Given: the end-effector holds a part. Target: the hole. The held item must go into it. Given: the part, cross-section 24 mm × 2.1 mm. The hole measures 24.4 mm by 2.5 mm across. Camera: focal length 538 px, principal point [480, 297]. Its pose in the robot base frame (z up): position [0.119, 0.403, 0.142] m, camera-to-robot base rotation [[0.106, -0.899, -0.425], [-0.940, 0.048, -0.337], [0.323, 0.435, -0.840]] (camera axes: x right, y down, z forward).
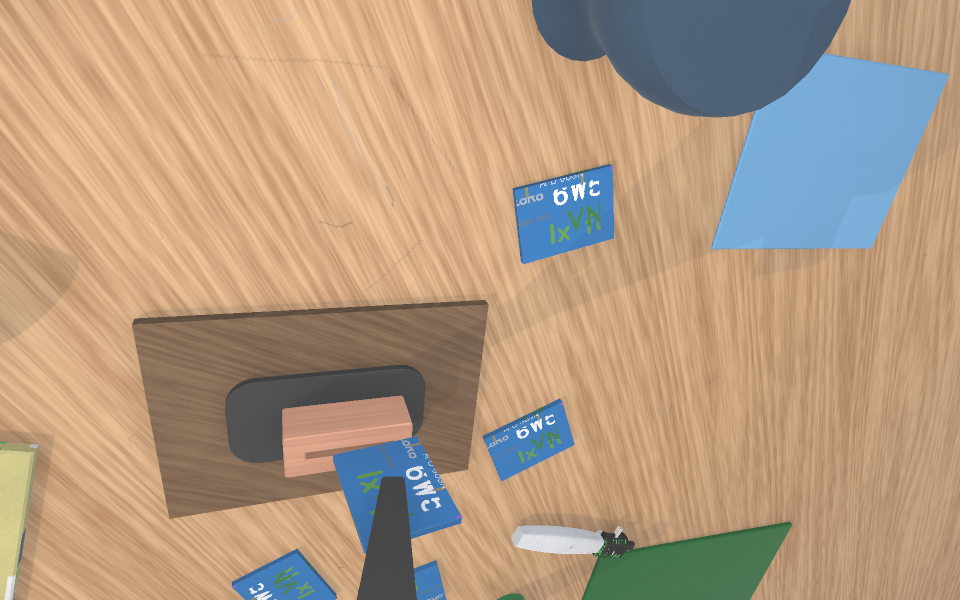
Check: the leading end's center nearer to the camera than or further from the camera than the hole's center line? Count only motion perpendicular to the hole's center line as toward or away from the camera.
Nearer
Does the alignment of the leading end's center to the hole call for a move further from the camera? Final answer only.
Yes
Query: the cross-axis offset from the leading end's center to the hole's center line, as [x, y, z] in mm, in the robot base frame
[-3.6, 6.6, 0.0]
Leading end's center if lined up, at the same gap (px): [352, 461]
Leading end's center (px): [376, 447]
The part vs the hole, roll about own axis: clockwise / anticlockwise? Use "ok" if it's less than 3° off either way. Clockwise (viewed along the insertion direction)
ok
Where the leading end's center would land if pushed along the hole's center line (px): [373, 437]
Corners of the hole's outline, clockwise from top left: [305, 453], [392, 441], [392, 447], [305, 460]
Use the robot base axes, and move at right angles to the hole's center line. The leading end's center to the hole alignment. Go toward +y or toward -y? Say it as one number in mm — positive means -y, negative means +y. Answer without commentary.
-6.6
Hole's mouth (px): [350, 450]
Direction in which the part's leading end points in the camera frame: [-0.44, -0.42, 0.80]
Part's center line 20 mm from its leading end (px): [398, 498]
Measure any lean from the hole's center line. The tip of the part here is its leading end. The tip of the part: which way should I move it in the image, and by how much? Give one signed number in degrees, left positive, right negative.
-7°
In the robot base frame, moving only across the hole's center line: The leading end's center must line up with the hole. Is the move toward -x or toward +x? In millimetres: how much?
3.6 mm -x
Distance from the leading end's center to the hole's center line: 7.5 mm
